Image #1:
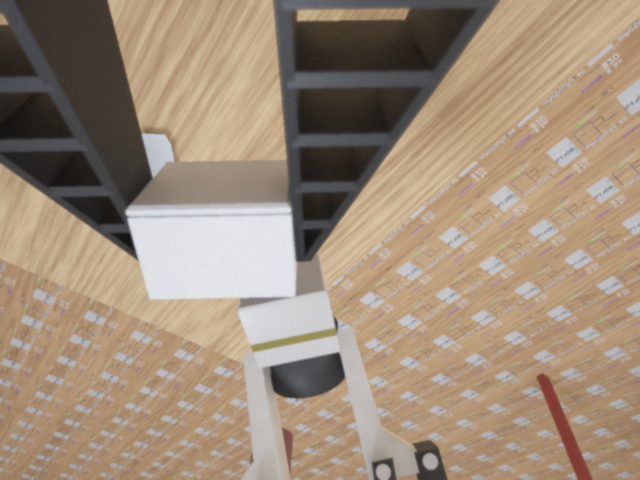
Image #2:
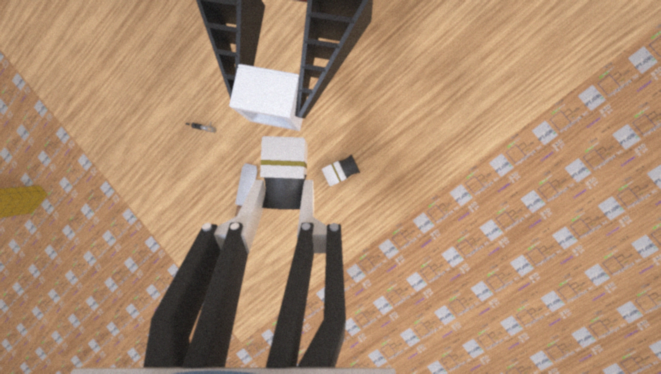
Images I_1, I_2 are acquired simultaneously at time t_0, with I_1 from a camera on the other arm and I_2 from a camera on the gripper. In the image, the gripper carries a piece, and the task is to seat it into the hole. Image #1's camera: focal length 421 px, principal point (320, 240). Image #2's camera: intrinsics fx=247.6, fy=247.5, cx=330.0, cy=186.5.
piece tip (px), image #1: (281, 279)
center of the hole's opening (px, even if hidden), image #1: (232, 265)
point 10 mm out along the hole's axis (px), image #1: (235, 292)
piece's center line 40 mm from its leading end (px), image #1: (305, 362)
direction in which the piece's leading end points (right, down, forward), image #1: [-0.18, -0.83, -0.54]
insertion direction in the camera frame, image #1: [-0.01, -0.86, -0.51]
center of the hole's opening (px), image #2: (267, 119)
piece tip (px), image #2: (286, 139)
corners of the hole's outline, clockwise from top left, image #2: (239, 110), (284, 118), (292, 128), (253, 120)
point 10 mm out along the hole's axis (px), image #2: (264, 134)
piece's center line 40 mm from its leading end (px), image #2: (284, 197)
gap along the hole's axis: 9.8 mm
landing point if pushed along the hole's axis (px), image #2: (289, 125)
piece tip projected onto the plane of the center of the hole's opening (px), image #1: (279, 254)
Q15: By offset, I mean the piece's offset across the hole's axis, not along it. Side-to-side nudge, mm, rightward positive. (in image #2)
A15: -14.8 mm
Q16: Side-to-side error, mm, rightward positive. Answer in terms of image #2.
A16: 14.8 mm
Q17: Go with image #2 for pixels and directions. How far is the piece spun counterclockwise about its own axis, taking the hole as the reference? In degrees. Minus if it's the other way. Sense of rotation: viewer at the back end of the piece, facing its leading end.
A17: -5
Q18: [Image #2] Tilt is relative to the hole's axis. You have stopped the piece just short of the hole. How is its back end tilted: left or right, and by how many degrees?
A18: Right, 10°
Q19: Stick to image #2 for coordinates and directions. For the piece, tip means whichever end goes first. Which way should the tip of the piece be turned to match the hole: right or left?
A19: Right
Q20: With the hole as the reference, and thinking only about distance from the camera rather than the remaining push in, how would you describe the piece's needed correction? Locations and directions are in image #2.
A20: Closer to the camera
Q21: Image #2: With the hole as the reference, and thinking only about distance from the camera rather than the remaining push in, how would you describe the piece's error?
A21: Further from the camera than the target
